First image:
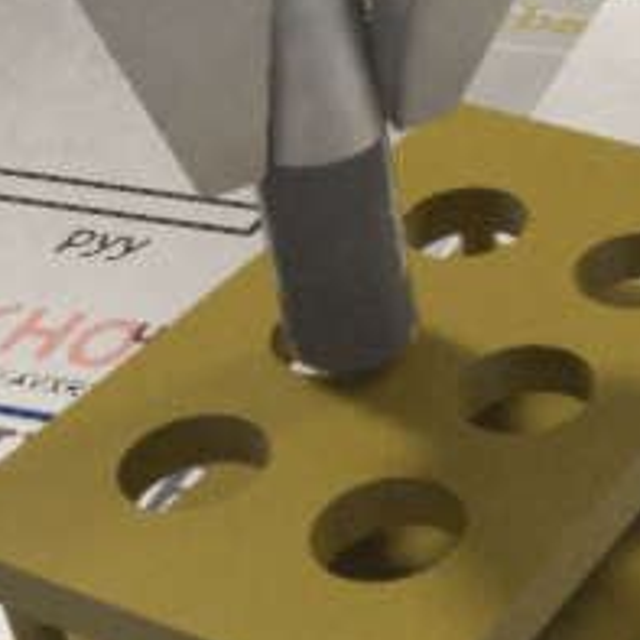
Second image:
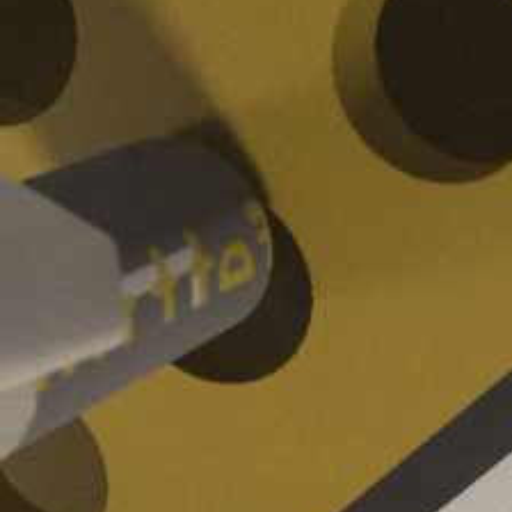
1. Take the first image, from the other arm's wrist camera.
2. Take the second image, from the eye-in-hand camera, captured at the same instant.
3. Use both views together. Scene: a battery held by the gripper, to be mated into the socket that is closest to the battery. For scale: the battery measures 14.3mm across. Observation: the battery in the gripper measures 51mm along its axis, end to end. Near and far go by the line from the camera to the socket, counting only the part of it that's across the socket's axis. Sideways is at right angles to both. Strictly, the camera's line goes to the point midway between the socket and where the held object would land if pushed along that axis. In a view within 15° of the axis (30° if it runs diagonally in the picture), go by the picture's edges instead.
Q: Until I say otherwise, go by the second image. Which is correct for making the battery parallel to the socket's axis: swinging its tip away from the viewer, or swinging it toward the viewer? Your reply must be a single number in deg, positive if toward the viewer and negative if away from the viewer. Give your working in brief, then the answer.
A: Tip at (180, 236)
10 mm back along its center line: (95, 275)
If it were straight, that would be at (95, 275)
The difference has a component of 0.0 px away from the viewer
At about 13.02 px/mm, that's 0.0 / 13.02 = 0.0 mm
Its back end leans asin(0.0 / 10) = 0° that way
Final answer: 0
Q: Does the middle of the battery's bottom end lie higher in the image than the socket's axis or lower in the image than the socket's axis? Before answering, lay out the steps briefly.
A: Tip at (180, 236), socket at (213, 283)
Gap along the axis ≈ 1.8 mm
Pushed straight in, it lands at (194, 230)
Its miss has a component of 55.8 px toward the top of the picture
Scale that way ≈ 14.31 px/mm
Offset = 55.8 / 14.31 = 3.9 mm
Final answer: higher
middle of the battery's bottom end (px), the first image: (354, 335)
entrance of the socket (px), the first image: (340, 332)
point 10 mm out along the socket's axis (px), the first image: (326, 258)
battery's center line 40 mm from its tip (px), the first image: (293, 11)
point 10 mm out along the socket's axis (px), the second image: (133, 325)
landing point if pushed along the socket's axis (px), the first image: (356, 348)
